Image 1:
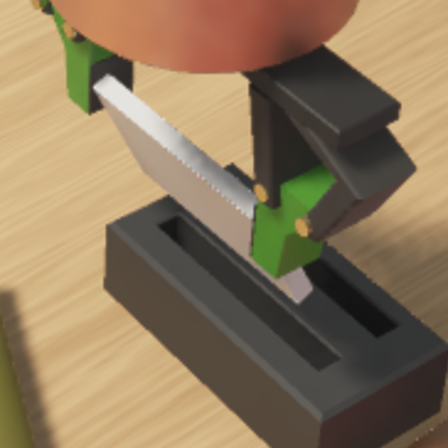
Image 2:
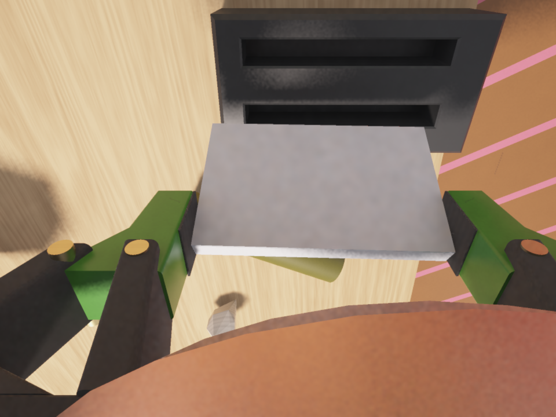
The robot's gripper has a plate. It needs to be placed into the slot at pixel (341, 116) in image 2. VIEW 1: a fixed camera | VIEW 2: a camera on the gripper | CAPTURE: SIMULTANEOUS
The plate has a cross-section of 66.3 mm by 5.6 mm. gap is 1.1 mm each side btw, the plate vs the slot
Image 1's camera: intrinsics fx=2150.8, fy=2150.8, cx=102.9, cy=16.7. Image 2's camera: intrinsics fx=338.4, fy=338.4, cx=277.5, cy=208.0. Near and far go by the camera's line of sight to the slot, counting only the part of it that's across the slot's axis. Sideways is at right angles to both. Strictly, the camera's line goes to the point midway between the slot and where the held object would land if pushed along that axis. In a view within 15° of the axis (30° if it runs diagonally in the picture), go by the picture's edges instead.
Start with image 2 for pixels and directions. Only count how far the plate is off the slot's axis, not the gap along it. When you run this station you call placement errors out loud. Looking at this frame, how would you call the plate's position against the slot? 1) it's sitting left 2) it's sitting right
1
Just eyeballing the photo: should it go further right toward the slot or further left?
It should go further right.
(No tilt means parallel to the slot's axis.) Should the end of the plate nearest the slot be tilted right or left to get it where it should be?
left
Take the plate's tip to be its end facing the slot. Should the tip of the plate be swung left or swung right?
It should be swung left.
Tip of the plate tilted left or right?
Right
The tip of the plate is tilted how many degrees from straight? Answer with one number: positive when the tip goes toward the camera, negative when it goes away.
+23°
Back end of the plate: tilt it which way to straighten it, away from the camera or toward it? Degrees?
Toward the camera, 23°
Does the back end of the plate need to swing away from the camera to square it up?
No
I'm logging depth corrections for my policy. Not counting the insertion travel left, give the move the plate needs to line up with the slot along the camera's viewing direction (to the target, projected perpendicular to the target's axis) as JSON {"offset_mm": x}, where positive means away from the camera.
{"offset_mm": 4}
